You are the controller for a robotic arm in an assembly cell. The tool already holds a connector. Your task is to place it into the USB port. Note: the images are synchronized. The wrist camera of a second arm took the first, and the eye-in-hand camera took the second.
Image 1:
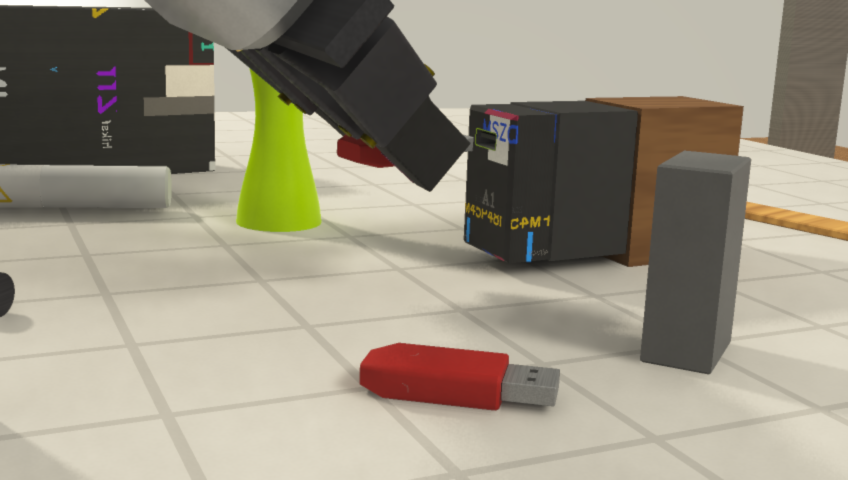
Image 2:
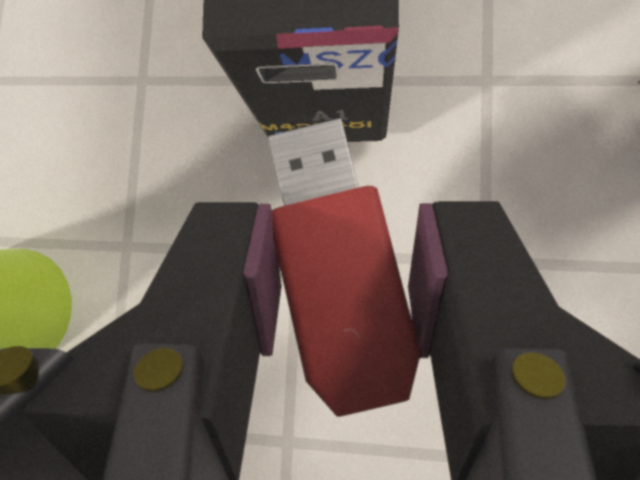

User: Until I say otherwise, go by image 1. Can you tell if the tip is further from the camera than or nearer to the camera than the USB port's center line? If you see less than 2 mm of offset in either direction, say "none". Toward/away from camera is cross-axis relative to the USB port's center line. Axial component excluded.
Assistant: none
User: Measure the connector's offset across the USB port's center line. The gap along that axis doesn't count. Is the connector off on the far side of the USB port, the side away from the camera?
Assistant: No
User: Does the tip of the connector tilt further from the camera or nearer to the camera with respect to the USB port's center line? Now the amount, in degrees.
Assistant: Further, 14°
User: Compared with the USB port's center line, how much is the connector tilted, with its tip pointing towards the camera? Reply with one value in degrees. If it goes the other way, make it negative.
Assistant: -14
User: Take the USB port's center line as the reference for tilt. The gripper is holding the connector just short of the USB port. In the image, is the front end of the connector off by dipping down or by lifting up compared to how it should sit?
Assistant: up
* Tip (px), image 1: [460, 140]
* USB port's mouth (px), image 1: [485, 139]
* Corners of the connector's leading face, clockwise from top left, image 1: [448, 130], [474, 137], [472, 151], [447, 144]
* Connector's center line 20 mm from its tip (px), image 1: [412, 145]
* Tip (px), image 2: [305, 131]
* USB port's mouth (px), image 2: [298, 73]
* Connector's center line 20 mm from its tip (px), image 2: [334, 250]
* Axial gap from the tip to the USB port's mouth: 10.0 mm
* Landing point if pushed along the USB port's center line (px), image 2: [305, 73]
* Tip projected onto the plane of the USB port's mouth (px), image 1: [487, 139]
